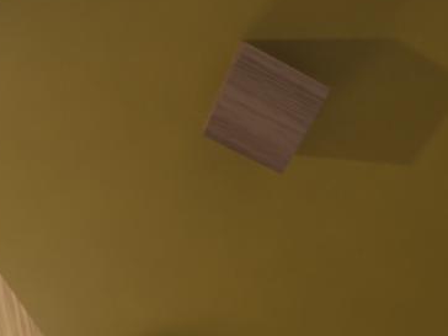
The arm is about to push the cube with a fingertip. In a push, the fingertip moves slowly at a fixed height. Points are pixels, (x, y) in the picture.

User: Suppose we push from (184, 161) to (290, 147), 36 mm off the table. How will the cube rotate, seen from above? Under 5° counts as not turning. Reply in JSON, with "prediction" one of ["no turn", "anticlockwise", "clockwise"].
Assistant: {"prediction": "anticlockwise"}

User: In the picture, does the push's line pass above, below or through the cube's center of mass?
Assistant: Below it
